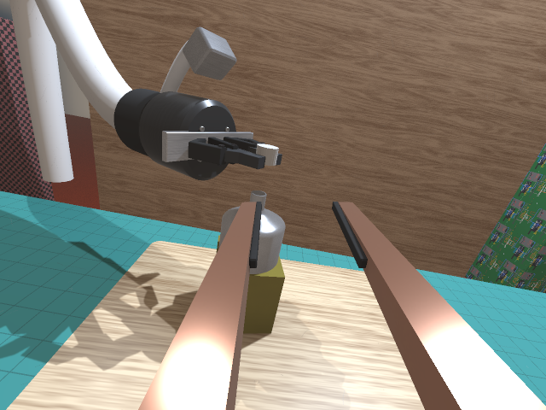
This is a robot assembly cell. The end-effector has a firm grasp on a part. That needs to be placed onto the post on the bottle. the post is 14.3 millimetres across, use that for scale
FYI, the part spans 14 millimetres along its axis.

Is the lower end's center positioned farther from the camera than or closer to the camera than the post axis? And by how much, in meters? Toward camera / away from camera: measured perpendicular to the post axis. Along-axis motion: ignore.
Can't tell exactly from this view: probably between 0.0000 m and 0.0120 m farther. I'd look again from closer, or from another side.
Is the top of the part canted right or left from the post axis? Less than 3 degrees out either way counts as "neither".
neither
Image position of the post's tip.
(259, 193)
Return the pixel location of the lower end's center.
(265, 162)
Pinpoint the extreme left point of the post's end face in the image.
(251, 191)
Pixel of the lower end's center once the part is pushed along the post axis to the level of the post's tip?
(260, 192)
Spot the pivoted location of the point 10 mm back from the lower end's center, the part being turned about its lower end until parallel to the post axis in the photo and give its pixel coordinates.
(267, 151)
